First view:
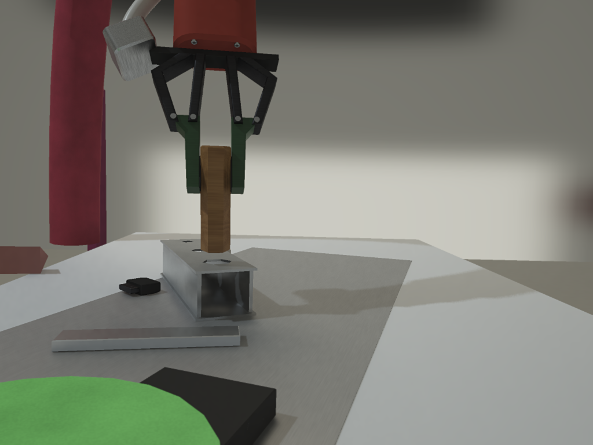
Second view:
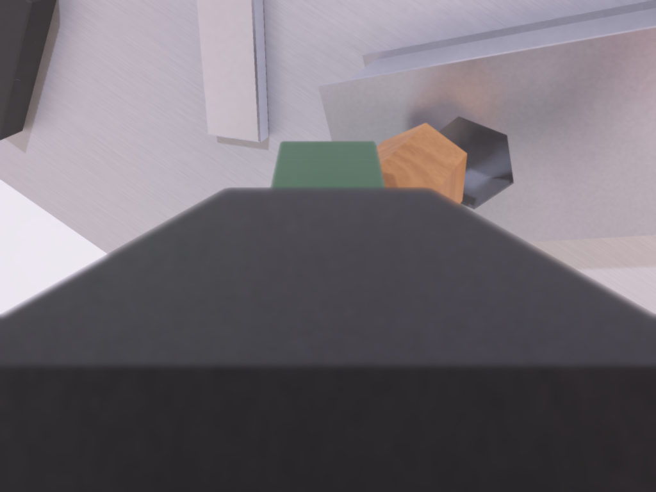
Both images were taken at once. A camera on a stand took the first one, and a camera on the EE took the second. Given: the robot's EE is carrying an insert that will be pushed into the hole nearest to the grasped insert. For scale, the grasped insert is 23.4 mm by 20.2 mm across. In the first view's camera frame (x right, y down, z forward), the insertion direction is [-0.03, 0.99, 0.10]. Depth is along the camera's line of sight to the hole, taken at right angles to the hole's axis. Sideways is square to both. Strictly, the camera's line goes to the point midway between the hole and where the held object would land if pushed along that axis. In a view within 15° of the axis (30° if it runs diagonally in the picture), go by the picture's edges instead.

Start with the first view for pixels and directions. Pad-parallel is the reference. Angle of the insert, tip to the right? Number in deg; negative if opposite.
0

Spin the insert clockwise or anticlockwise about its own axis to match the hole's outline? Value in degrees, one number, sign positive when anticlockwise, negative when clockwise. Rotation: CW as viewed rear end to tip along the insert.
14

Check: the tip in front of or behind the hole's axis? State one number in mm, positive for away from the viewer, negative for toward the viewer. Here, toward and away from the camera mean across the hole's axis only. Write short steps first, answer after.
The first view: tip at (215, 250), hole at (217, 261)
The second view: tip at (424, 168), hole at (466, 164)
Let g be the gap along the axis, d the offset away from the first view's camera, and s the offset to the right in the first view
s ≈ -1.5 mm
In the first view it looks 8.9 mm out along the axis: 0.98 g + 0.18 d = 8.9
In the second view it looks -8.3 mm across the axis (right is positive): 0.94 d + 0.35 s = -8.3
Solving: g = 10.6 mm, d = -8.3 mm
So: -8.3

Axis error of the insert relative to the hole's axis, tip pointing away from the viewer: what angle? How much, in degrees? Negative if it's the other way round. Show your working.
If it were straight, the insert would be seen about 81° from end-on
It's seen about 77° from end-on
Its rear end leans 81 - 77 = 4° toward the viewer, so its tip points away from the viewer
So: 4
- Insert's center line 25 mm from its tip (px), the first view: (215, 219)
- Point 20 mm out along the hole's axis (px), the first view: (217, 237)
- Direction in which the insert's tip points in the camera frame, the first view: [-0.03, 0.99, 0.16]
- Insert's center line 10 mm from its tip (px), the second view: (410, 183)
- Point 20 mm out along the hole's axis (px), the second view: (449, 195)
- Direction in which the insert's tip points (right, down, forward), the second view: [0.42, -0.43, 0.80]
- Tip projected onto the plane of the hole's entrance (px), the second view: (434, 153)
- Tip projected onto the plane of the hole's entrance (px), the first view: (215, 263)
